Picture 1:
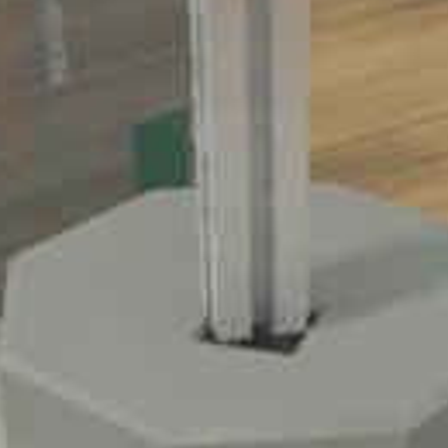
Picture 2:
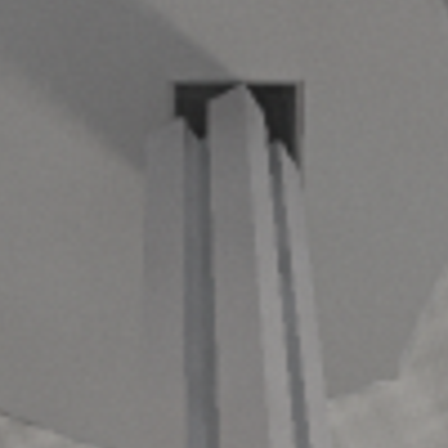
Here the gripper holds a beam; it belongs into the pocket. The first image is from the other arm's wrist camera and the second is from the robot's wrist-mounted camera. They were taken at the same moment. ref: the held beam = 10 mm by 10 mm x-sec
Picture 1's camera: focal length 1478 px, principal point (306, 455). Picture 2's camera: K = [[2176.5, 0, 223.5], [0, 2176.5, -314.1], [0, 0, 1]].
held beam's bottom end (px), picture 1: (253, 314)
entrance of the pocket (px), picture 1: (259, 321)
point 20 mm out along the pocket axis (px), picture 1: (256, 153)
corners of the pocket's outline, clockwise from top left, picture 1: (229, 292), (318, 305), (291, 352), (198, 337)
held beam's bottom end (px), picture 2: (223, 153)
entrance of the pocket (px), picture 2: (235, 141)
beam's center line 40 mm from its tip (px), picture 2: (235, 409)
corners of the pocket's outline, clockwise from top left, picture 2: (175, 87), (295, 86), (294, 195), (176, 196)
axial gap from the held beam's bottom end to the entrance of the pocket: 0.2 mm
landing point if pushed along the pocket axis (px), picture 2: (223, 152)
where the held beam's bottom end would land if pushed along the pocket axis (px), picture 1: (253, 315)

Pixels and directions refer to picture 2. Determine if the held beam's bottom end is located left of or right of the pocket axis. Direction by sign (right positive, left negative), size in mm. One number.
-1.2

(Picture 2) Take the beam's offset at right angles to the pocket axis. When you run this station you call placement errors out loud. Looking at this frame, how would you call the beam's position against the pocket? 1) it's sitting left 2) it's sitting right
1

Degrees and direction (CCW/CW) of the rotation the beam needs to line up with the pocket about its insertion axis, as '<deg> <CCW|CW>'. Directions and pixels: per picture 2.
29.8 CW

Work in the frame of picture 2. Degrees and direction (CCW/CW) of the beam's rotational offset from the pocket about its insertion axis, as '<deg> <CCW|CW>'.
29.8 CCW

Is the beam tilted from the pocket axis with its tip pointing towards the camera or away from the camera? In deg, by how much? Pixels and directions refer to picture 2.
away, 0.2°

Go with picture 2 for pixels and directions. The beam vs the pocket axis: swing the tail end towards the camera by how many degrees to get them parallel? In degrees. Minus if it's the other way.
-0.2

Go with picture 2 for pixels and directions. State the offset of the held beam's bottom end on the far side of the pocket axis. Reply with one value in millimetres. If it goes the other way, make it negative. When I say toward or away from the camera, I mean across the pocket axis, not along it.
1.0
